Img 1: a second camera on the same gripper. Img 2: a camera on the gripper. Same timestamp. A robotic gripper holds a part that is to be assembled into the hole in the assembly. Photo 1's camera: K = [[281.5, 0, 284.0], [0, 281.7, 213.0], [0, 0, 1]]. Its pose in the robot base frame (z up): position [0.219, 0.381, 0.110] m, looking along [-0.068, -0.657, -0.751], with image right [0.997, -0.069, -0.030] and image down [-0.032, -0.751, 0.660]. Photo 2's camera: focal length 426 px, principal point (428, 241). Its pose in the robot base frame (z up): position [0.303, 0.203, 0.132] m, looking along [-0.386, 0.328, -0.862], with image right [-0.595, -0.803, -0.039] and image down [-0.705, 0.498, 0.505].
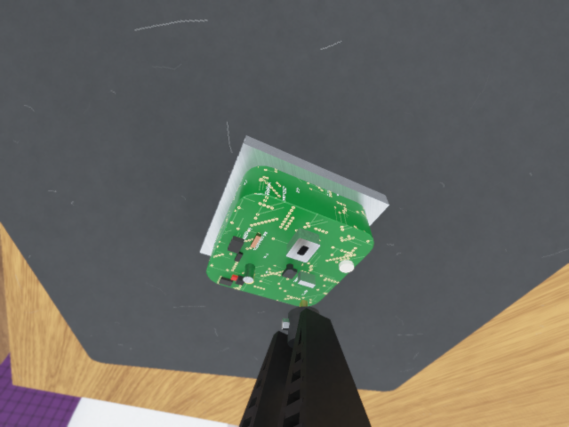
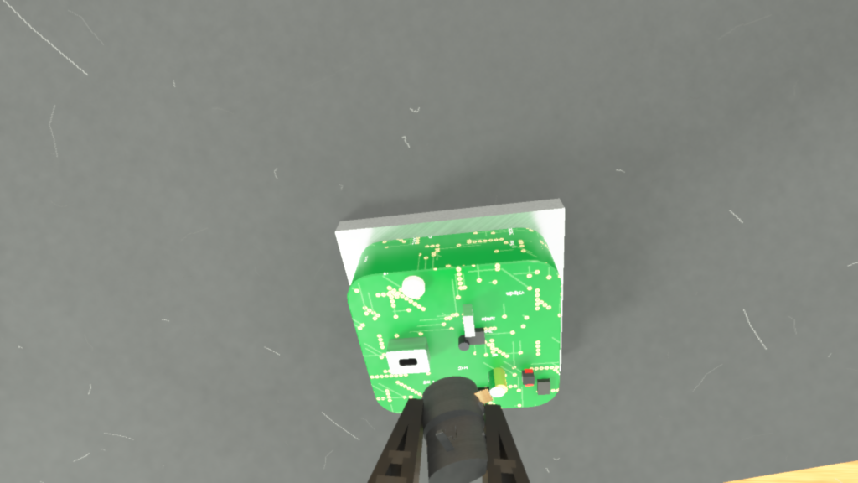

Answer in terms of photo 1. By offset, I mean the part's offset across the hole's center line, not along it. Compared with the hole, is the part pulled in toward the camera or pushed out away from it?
Pushed out

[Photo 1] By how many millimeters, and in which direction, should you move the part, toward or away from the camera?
17 mm toward the camera

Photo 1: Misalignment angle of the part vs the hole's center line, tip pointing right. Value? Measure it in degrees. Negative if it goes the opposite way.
-0.5
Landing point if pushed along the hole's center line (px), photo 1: (302, 273)
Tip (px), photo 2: (447, 381)

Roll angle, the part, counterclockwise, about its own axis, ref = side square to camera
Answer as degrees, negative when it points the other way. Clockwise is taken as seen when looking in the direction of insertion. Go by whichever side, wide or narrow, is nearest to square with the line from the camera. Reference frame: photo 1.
-10.9
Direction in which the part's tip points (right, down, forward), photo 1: [0.01, -0.75, 0.67]
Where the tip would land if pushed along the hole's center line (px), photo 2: (447, 343)

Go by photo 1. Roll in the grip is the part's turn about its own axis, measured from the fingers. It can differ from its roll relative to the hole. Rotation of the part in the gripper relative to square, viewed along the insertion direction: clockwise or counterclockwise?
Counterclockwise

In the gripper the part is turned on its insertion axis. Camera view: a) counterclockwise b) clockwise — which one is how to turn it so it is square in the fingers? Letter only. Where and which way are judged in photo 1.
b
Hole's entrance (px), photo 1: (302, 250)
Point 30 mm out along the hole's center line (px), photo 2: (399, 438)
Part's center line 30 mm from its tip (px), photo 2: (459, 470)
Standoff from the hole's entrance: 17 mm
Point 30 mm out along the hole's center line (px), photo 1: (304, 309)
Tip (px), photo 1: (303, 302)
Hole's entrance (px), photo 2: (408, 362)

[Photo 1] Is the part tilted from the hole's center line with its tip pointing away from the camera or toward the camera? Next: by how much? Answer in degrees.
Toward, 6.9°

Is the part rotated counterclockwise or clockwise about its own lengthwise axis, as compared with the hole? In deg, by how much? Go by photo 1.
Counterclockwise, 17.5°

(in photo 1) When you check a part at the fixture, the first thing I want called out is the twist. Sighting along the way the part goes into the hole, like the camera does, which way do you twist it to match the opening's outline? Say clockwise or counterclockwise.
clockwise
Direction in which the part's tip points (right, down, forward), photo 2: [-0.05, -0.44, 0.90]

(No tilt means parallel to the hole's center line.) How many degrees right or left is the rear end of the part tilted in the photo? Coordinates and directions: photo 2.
5.1° right.

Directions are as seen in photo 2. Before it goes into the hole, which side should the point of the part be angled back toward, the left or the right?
It should be angled back toward the right.
